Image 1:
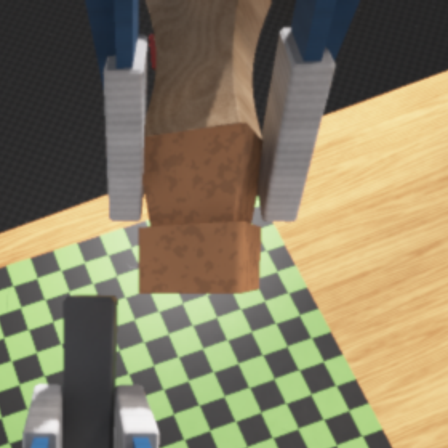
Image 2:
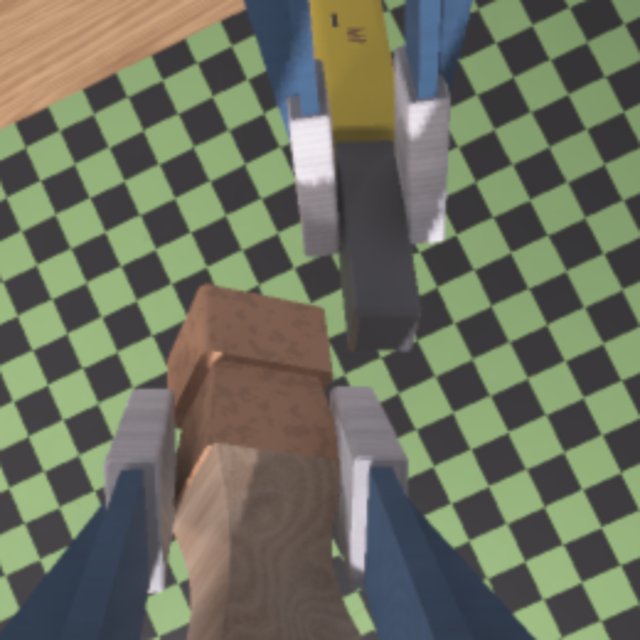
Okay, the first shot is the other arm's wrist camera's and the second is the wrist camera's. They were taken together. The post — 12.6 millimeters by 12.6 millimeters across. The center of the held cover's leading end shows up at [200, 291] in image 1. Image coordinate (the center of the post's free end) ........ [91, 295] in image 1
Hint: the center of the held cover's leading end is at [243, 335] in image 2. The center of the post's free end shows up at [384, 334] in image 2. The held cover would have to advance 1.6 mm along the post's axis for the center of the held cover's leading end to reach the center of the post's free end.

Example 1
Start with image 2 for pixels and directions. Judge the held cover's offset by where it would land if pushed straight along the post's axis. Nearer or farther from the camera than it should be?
nearer

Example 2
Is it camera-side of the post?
Yes.

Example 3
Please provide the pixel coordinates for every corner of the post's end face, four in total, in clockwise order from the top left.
[358, 315], [418, 314], [408, 351], [352, 352]

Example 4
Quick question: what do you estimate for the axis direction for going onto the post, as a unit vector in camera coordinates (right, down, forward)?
[-0.01, -0.84, 0.55]

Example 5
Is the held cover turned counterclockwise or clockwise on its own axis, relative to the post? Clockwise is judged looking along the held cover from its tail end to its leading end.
clockwise

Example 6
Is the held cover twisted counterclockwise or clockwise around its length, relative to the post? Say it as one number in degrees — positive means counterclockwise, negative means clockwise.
-19.5

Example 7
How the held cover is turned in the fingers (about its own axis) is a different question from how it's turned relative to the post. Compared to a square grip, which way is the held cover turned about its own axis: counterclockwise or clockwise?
clockwise

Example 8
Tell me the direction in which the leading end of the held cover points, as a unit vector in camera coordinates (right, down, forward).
[-0.05, -0.84, 0.55]

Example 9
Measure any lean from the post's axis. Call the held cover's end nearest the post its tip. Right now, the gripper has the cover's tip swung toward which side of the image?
Left

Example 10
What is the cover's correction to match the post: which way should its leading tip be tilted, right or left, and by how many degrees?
Right, 2.0 degrees

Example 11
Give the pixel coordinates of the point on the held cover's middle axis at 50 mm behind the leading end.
[259, 588]

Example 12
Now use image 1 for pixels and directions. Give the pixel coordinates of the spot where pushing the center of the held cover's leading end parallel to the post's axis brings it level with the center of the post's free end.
[200, 298]

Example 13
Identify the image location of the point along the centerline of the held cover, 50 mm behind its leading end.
[206, 62]

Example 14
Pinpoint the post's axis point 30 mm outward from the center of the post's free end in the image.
[94, 169]

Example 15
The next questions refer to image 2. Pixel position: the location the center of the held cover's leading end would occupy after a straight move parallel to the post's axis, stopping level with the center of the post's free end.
[243, 329]
